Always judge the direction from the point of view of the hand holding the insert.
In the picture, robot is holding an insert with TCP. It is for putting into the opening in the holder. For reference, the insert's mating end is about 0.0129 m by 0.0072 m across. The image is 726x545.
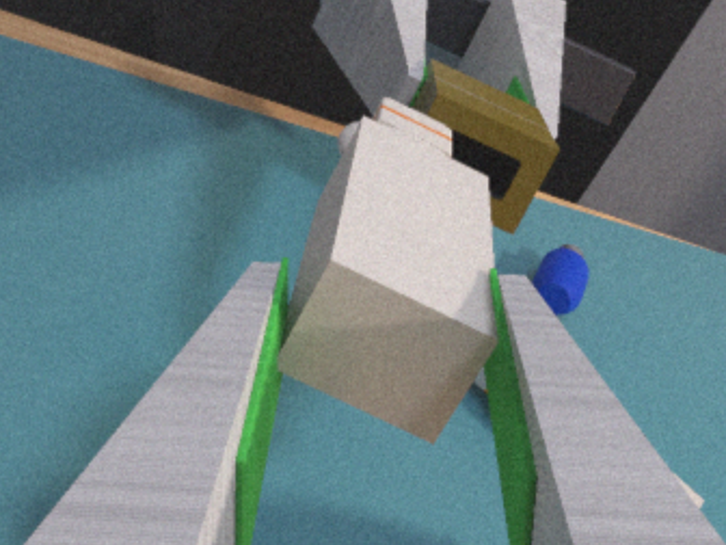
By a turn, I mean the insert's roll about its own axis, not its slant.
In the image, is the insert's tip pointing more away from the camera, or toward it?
away
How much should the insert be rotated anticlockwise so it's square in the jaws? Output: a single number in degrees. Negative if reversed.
+24.0
